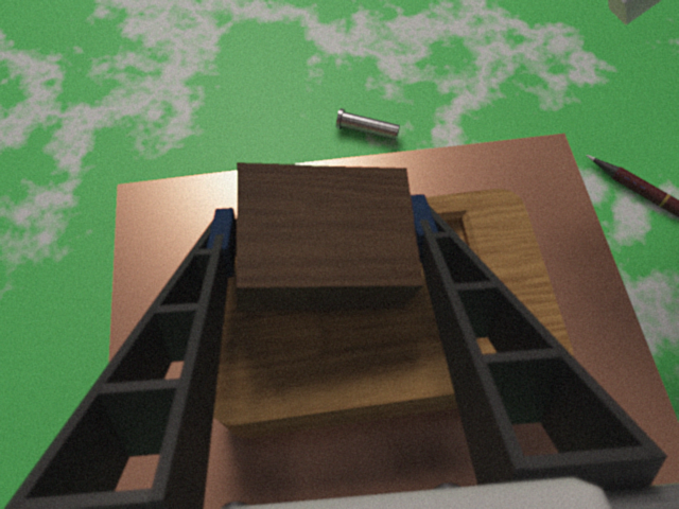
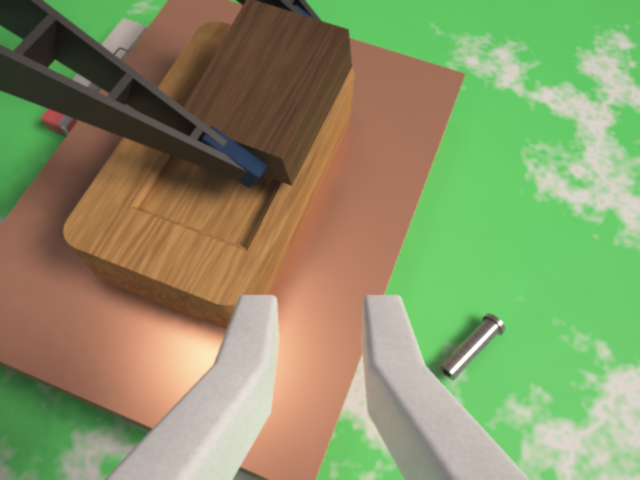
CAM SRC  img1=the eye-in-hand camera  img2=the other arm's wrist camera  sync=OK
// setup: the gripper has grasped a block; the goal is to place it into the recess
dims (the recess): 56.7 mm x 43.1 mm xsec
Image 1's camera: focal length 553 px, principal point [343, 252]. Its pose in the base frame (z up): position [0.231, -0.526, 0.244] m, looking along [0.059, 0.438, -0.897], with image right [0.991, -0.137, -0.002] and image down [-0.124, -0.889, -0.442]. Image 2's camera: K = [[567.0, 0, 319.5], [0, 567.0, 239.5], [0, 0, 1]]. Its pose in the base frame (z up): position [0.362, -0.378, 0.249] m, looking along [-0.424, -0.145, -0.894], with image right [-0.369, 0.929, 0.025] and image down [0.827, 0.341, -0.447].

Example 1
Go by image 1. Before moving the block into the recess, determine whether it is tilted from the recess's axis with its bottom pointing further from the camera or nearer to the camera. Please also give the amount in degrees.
2° further
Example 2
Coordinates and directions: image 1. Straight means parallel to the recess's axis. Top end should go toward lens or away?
away
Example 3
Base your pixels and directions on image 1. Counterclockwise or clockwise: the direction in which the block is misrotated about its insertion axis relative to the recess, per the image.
clockwise
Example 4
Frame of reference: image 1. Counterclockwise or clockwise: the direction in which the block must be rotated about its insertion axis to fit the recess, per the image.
counterclockwise
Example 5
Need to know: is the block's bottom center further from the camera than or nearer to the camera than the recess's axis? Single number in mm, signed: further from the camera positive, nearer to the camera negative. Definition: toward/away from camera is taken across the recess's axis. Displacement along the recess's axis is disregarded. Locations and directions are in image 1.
5
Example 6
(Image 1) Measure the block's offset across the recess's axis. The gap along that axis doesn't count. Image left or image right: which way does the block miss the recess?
Image left
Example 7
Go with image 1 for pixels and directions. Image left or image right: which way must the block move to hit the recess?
Image right
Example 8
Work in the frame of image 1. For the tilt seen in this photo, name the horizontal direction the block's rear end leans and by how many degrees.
Right, 10°
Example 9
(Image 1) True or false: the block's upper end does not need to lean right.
true
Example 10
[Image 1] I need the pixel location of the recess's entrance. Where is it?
[397, 278]
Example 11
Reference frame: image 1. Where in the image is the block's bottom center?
[318, 251]
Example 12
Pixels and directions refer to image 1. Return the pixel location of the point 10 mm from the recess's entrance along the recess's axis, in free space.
[400, 266]
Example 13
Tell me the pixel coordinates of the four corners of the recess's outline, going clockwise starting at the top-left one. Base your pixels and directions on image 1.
[309, 233], [463, 215], [493, 326], [324, 349]
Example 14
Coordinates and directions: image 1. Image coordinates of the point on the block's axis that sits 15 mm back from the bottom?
[325, 232]
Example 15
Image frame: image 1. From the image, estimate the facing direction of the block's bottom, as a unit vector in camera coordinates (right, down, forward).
[-0.18, 0.39, 0.90]
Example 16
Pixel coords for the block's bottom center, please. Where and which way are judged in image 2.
[274, 107]
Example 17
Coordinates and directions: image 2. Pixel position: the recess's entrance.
[224, 163]
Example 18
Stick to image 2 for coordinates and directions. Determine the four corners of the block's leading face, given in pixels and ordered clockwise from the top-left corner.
[259, 37], [352, 67], [292, 186], [196, 149]
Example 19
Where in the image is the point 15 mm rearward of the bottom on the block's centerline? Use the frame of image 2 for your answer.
[267, 85]
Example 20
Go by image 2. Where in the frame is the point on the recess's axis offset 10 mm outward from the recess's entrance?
[221, 148]
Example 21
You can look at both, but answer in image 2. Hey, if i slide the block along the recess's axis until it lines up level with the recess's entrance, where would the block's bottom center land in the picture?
[275, 121]
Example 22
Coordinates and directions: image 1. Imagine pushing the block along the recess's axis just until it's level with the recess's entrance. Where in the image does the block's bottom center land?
[319, 262]
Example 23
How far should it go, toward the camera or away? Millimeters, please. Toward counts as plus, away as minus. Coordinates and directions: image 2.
+17 mm
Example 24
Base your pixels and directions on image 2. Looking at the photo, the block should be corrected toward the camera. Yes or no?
Yes
